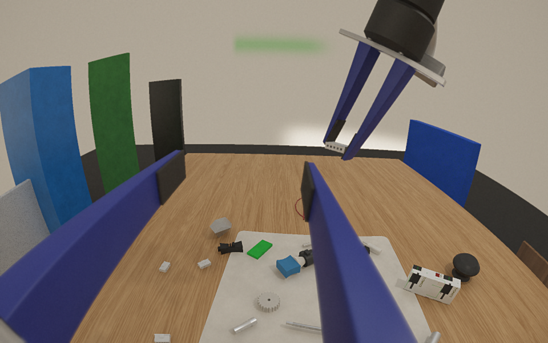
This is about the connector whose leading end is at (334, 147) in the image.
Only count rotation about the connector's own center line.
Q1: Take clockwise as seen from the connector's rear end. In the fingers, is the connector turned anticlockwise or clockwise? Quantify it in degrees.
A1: clockwise, 23 deg
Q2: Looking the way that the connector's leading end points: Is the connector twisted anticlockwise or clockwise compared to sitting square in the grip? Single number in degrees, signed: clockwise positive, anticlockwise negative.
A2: 23
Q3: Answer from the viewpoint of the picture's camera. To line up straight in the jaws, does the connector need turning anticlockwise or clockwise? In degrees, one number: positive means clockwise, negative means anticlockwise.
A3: 23
